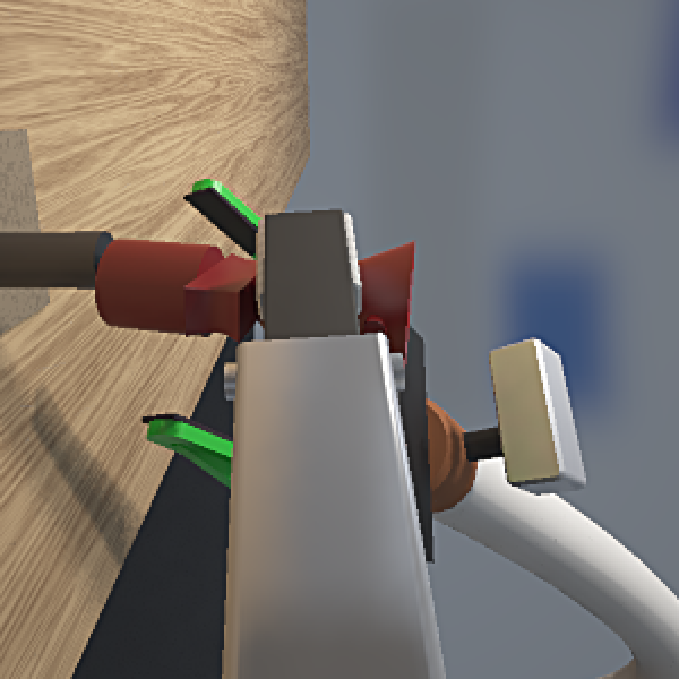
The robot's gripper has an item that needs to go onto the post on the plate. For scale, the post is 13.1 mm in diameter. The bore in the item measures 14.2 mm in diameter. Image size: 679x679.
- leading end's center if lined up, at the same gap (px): (122, 260)
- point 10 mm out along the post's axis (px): (149, 260)
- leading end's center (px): (117, 282)
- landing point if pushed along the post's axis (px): (101, 282)
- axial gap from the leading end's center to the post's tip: 3.8 mm
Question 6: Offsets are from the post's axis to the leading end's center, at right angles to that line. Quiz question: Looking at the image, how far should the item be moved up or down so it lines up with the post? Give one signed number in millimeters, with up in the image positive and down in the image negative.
+5.0 mm
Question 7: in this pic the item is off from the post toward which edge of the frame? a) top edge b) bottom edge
b
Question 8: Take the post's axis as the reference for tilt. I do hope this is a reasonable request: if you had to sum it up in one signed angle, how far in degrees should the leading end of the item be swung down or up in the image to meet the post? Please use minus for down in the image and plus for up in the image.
-5°
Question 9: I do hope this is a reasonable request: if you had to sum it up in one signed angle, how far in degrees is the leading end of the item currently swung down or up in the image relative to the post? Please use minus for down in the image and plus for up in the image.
+5°
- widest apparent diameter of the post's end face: 58 px
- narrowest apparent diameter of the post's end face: 24 px
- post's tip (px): (106, 260)
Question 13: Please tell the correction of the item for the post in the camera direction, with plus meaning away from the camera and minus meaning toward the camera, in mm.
+2.8 mm
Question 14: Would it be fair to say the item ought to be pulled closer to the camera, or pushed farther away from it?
pushed
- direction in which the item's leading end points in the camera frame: [-0.97, -0.08, 0.21]
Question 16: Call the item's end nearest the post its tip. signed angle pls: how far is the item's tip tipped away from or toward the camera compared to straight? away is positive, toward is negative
+6°
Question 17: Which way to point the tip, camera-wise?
Toward the camera.
